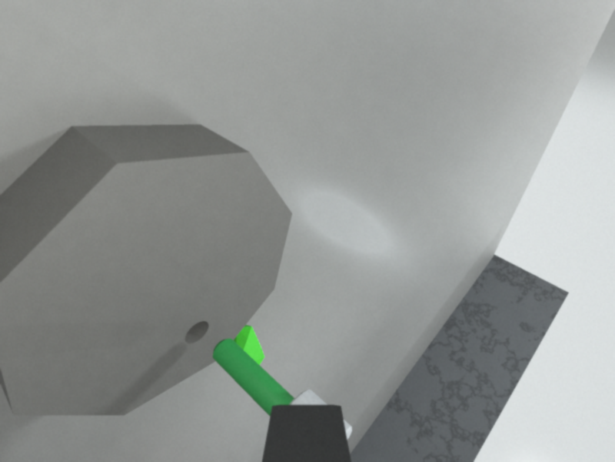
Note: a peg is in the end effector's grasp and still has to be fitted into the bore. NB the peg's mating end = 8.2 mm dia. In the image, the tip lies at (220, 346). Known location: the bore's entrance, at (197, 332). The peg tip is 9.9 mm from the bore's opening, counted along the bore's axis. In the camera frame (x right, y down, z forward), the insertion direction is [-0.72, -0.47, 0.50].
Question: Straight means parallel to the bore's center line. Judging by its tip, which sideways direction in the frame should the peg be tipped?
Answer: Right
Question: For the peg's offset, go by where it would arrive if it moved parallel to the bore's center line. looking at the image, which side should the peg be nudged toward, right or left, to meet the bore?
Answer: left
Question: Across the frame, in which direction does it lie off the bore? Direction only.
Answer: right
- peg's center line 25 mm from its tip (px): (274, 399)
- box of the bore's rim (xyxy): [185, 321, 208, 343]
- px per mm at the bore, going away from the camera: 1.6
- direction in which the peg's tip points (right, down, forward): [-0.75, -0.47, 0.47]
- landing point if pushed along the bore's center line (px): (202, 327)
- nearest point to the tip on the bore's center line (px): (214, 351)
